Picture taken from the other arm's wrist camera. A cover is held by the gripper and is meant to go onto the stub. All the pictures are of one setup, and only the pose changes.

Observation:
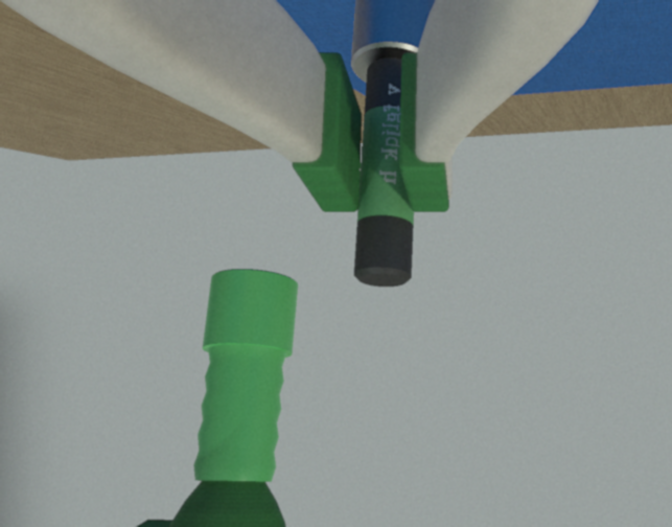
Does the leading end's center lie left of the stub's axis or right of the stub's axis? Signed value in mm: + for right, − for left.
-22
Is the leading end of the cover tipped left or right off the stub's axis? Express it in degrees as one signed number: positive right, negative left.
0
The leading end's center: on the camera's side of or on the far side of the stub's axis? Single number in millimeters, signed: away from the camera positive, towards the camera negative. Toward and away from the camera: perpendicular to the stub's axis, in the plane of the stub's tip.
+6
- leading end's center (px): (255, 280)

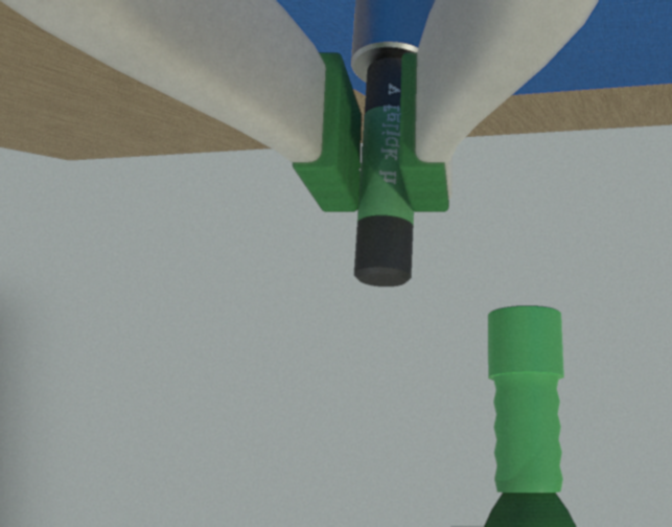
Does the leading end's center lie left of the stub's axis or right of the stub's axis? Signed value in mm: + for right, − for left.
+27
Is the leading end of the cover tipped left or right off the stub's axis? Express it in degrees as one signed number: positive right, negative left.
-1
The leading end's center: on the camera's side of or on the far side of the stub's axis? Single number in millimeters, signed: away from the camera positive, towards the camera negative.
+18
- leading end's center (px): (524, 313)

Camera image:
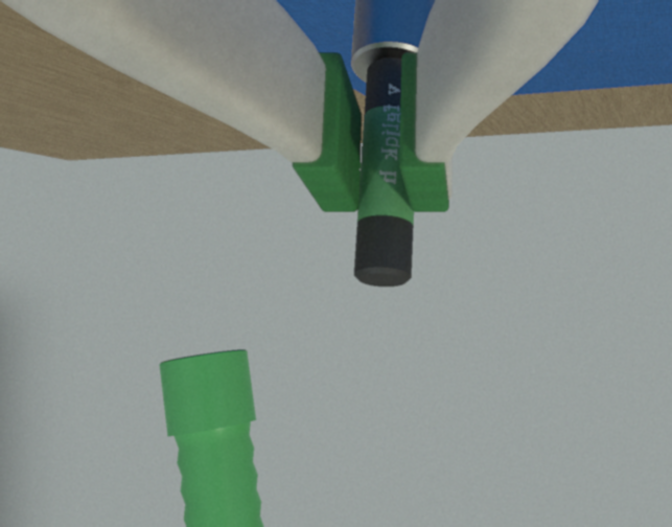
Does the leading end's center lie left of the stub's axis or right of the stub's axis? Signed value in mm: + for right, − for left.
-30
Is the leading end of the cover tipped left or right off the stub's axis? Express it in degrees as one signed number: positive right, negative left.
-13
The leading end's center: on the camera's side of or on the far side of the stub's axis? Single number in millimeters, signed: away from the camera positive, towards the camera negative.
+13
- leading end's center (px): (204, 356)
